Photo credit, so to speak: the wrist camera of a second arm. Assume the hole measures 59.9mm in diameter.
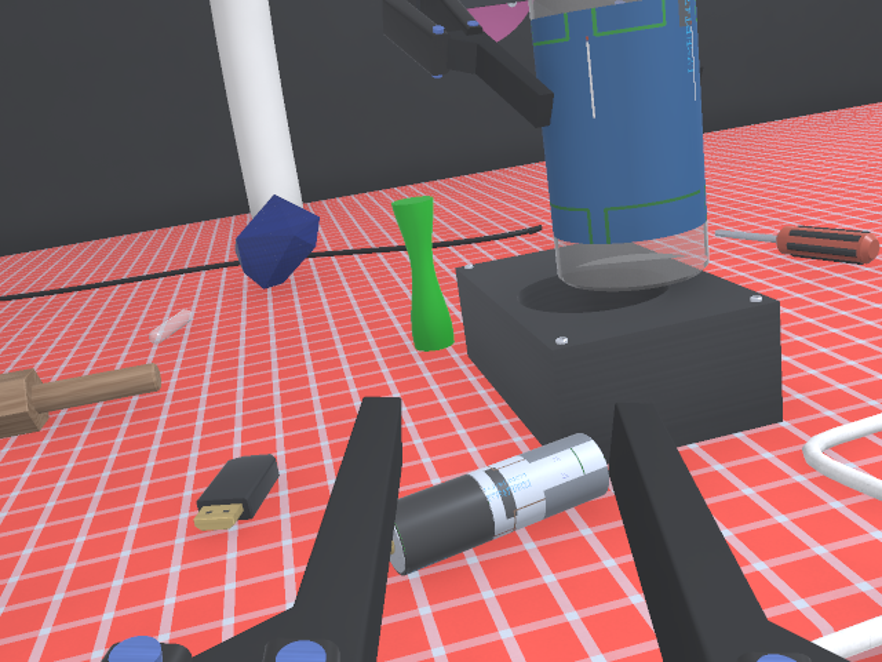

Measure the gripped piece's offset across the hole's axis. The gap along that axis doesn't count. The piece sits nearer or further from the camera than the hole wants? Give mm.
Further, 6.0 mm.
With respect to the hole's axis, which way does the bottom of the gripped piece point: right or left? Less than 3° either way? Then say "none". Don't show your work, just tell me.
none
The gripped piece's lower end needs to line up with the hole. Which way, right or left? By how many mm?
16.0 mm left
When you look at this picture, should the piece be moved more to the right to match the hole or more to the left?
left
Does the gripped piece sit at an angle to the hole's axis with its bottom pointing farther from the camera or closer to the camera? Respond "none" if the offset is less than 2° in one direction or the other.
none
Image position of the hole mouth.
(592, 289)
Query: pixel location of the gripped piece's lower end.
(632, 271)
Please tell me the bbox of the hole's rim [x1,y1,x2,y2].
[517, 268, 670, 313]
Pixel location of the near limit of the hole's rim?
(592, 311)
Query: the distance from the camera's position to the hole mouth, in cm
34.1 cm
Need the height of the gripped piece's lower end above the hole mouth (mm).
4.1
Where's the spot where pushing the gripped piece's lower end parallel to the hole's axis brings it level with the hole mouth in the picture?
(633, 281)
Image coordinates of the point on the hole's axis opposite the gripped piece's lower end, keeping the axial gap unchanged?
(591, 279)
